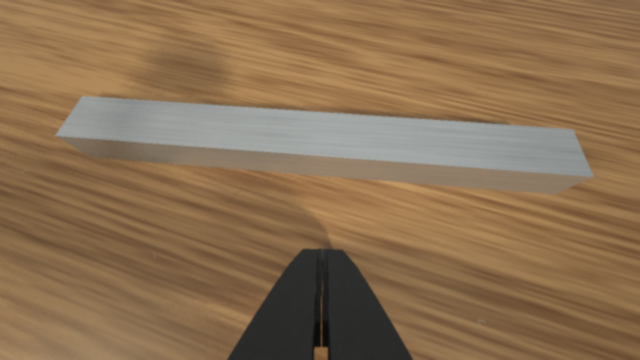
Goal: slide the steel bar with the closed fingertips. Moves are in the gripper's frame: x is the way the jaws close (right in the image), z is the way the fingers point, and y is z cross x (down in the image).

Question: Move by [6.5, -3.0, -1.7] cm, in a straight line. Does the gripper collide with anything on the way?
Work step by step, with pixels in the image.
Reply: Path of the gripper's tip: [322, 258] to [508, 217]
Height above the table: 0.5 cm to 3.8 cm
Nothing is in the way.
Answer: No
